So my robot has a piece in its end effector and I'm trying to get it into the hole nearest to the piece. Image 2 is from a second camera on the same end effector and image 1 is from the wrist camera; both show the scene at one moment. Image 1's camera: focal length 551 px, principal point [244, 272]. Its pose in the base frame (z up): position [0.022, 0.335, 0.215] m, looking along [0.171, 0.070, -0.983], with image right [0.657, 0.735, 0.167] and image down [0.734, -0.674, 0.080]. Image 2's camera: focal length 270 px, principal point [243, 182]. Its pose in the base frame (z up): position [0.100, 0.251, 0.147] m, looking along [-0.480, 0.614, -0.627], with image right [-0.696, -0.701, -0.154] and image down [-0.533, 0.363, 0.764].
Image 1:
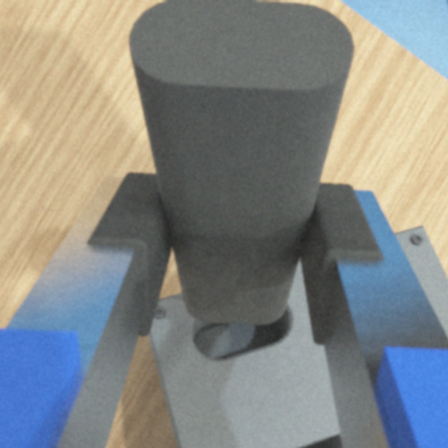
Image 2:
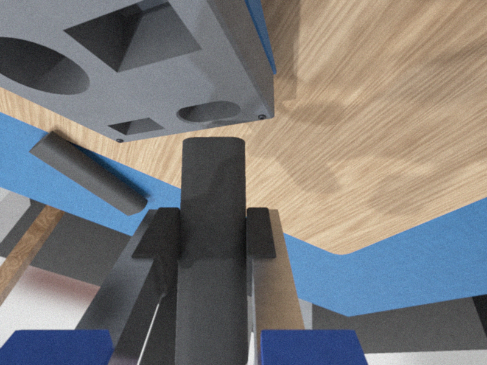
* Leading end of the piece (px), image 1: [235, 298]
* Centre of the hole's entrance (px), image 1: [241, 324]
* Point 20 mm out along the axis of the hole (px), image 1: [243, 306]
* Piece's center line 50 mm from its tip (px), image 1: [237, 219]
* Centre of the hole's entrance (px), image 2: [209, 113]
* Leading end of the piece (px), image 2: [214, 142]
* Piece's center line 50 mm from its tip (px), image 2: [213, 241]
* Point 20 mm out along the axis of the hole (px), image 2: [207, 150]
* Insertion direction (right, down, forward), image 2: [0.00, -0.97, 0.24]
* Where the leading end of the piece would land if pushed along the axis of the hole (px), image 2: [214, 118]
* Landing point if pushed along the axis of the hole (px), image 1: [234, 311]

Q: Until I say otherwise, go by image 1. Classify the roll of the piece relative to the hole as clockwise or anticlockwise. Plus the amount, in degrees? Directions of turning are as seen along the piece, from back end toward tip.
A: Clockwise, 20°

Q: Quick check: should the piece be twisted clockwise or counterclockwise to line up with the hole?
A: counterclockwise

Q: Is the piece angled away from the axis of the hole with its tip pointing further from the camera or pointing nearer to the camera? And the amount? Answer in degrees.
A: Nearer, 2°

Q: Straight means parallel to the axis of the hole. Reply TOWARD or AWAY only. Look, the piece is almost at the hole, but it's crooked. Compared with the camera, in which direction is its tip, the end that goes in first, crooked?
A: TOWARD

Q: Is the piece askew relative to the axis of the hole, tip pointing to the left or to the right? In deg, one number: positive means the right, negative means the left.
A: 1

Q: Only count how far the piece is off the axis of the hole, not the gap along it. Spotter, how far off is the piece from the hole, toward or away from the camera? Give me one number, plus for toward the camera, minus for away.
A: -4.5 mm

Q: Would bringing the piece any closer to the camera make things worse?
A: No
